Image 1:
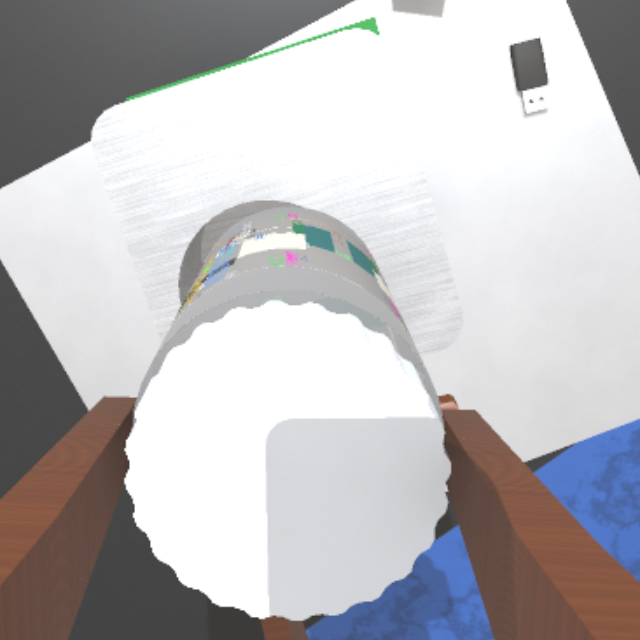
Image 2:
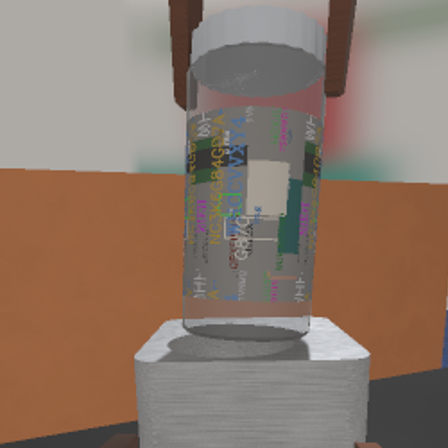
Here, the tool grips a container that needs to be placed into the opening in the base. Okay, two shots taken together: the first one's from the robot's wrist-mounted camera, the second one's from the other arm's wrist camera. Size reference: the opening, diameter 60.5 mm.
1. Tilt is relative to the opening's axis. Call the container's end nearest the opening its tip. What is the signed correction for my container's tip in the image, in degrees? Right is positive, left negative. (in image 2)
3.3°
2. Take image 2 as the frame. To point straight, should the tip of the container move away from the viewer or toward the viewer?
away
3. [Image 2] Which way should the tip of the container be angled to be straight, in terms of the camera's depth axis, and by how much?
Away from the camera, 2.5°
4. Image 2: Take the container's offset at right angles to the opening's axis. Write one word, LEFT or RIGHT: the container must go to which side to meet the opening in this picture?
LEFT
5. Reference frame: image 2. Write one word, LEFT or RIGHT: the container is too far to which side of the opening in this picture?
RIGHT
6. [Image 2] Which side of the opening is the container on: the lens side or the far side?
the lens side
